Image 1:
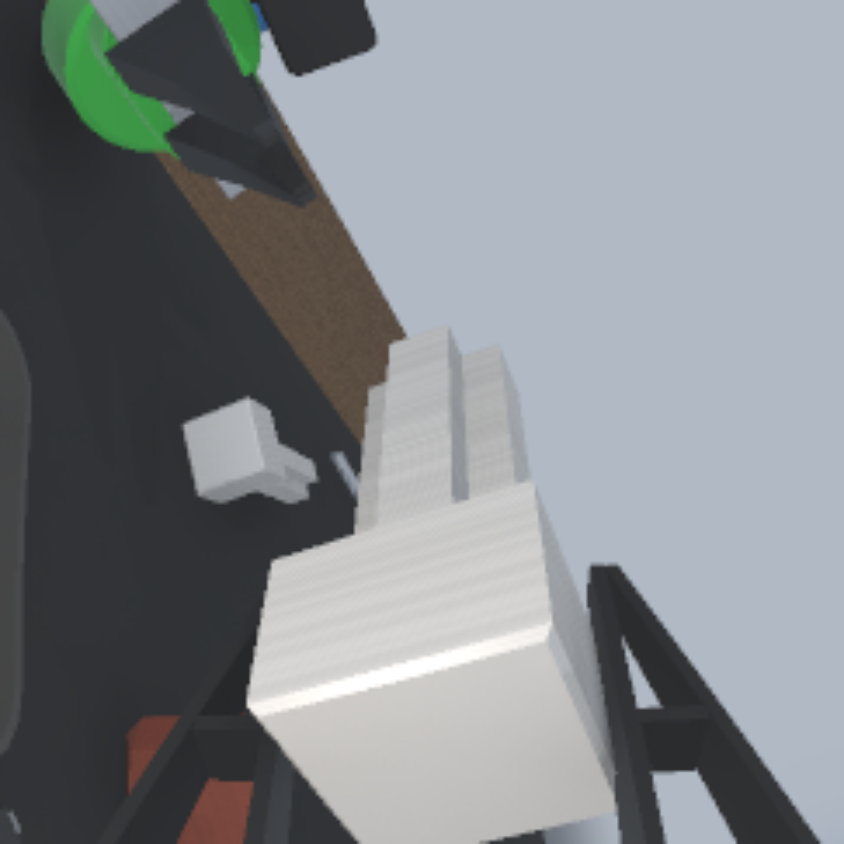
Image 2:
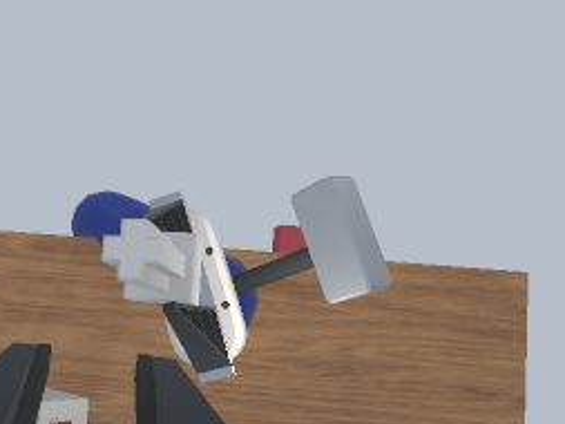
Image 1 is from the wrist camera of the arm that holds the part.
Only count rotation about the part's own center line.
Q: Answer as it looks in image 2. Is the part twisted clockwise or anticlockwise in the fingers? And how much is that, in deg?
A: 20.0° clockwise

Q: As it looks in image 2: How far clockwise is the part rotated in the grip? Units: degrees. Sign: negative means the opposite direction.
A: +20.0

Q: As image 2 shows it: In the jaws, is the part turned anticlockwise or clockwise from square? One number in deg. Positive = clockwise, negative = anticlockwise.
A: +20.0
